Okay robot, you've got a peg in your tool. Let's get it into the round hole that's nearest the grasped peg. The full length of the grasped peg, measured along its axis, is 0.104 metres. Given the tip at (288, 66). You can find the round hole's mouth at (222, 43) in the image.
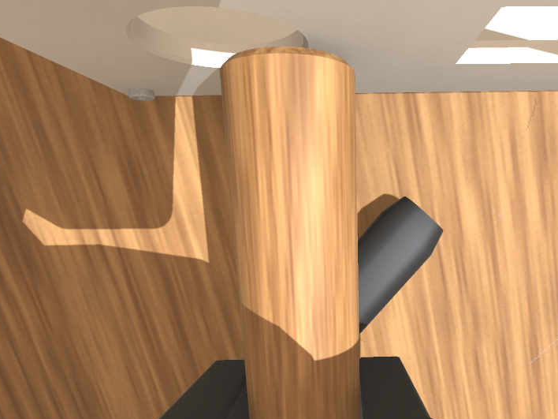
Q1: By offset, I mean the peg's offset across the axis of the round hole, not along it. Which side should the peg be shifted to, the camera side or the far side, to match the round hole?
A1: The camera side, 6.3 mm.

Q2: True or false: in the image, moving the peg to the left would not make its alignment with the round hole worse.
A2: True

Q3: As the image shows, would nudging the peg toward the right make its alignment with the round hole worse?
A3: Yes

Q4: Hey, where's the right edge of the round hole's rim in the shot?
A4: (303, 47)

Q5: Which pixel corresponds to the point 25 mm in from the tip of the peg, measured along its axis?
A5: (295, 214)

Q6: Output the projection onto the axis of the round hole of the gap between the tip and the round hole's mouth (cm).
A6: 0.11

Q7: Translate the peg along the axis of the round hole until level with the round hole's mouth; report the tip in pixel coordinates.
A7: (288, 59)
